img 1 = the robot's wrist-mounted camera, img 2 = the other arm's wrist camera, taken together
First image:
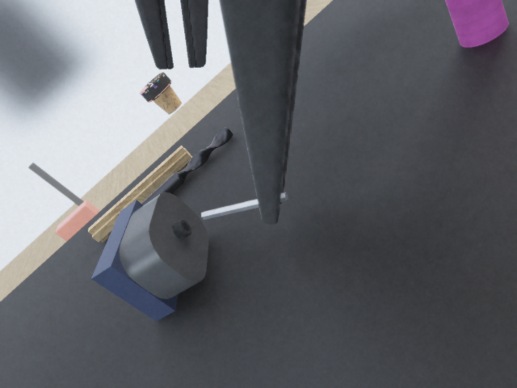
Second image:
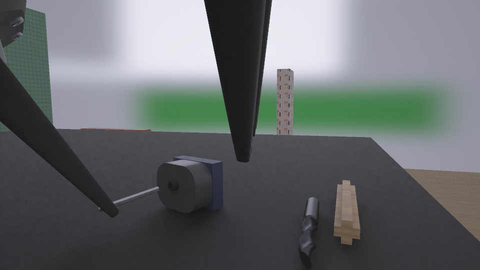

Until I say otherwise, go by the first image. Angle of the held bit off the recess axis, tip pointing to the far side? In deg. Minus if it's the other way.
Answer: +9
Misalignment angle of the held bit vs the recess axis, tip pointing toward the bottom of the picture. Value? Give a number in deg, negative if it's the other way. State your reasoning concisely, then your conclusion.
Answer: Tip at (203, 215)
30 mm back along its center line: (279, 197)
If it were straight, that would be at (272, 171)
The difference has a component of 25.5 px toward the bottom of the picture
At about 3.08 px/mm, that's 25.5 / 3.08 = 8.3 mm
Its tail end leans asin(8.3 / 30) = 16° that way, so its tip points toward the top of the picture
So: -16
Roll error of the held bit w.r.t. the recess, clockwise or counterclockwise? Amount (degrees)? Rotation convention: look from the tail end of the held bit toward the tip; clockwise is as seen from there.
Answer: Hard to tell from this view: somewhere between 14 degrees clockwise and 40 degrees counterclockwise. I'd look again from closer, or from another side.
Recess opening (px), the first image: (186, 226)
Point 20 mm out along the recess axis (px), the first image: (229, 199)
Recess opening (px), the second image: (170, 185)
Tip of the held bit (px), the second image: (158, 188)
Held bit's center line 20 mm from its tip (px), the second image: (123, 201)
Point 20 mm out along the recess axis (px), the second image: (141, 193)
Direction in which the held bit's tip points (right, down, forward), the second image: [0.80, -0.23, 0.56]
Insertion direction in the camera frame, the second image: [0.62, -0.09, 0.78]
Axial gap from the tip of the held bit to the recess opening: 8.3 mm
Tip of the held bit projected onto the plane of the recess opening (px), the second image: (170, 185)
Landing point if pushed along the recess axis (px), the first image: (185, 227)
